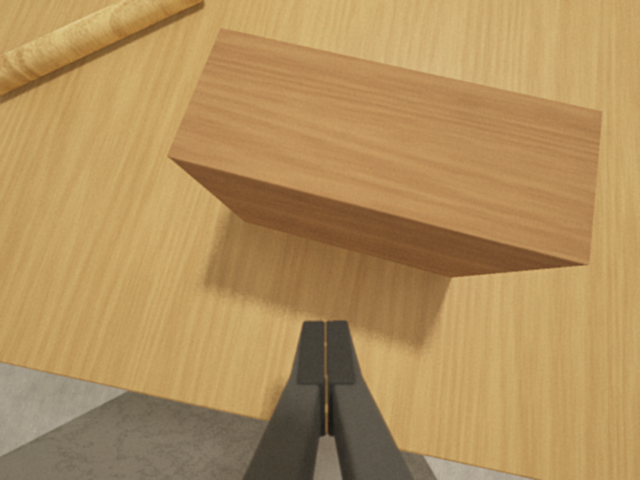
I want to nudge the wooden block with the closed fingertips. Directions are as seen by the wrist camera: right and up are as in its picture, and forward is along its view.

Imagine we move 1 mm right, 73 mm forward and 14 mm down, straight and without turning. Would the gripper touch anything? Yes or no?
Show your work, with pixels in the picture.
Path of the gripper's tip: (325, 345) to (325, 320)
Height above the table: 87 mm to 13 mm
Nothing is in the way.
Answer: No
